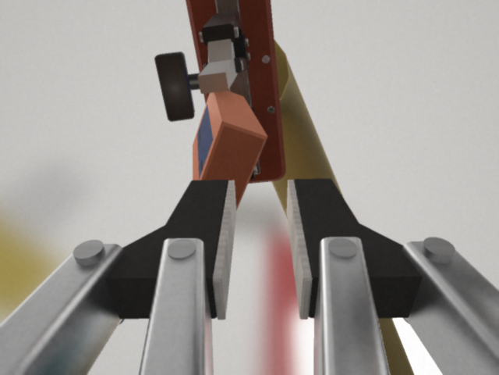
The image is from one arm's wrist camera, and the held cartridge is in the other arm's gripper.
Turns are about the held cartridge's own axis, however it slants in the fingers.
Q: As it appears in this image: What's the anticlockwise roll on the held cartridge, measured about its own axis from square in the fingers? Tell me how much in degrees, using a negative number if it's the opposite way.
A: -29
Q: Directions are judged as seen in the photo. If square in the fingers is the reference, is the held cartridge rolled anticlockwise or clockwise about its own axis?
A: clockwise
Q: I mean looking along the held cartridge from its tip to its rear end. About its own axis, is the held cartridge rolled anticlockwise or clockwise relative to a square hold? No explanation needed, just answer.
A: clockwise
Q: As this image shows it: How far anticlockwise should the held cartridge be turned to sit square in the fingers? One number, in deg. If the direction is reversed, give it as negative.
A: +29
